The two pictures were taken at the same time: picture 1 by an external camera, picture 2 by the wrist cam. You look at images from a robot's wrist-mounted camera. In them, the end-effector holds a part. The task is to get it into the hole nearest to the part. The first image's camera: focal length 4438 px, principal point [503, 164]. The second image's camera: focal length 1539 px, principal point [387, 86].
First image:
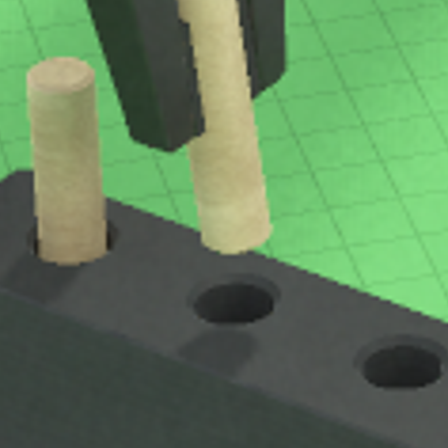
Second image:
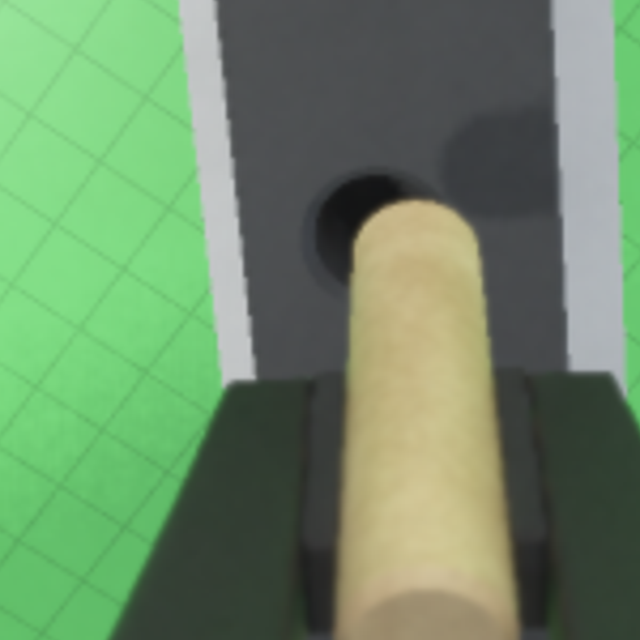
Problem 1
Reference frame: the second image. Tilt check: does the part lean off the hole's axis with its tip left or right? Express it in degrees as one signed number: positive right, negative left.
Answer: -1
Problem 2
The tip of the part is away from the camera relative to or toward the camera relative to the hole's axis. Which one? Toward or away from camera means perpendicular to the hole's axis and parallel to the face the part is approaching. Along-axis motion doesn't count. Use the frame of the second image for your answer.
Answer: Toward
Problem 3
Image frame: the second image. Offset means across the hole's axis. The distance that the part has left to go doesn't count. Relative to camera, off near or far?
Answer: Near
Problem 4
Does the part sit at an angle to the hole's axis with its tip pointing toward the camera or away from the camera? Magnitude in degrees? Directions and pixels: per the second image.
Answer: Toward, 6 degrees
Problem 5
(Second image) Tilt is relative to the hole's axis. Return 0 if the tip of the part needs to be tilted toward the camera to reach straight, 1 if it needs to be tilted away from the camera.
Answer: 1
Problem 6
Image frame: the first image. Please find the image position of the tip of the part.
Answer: [237, 239]
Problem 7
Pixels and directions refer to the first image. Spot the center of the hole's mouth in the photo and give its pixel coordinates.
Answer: [233, 298]
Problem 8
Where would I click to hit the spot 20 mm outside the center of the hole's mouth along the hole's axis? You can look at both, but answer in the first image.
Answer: [228, 187]
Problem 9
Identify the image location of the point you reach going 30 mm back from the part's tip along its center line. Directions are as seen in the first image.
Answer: [209, 62]
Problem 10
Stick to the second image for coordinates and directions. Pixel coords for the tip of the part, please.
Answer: [416, 252]
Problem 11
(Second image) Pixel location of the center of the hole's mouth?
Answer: [377, 239]
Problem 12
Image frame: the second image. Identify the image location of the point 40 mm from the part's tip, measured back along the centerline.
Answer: [425, 571]
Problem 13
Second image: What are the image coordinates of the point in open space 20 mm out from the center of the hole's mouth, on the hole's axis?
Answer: [371, 331]
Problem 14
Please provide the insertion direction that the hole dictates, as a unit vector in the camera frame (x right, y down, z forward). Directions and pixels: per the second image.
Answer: [0.02, -0.28, 0.96]
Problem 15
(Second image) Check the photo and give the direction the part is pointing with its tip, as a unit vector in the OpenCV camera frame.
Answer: [0.00, -0.38, 0.92]
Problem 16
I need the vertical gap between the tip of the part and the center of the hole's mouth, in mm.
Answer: 14 mm
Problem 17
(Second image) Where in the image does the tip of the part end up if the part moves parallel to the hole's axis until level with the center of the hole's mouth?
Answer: [416, 193]
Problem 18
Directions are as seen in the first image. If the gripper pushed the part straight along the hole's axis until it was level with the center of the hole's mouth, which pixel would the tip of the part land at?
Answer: [241, 319]
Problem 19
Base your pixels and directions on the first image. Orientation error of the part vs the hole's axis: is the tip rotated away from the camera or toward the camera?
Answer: Toward
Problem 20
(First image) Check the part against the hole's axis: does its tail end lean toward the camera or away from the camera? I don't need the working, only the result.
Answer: Away
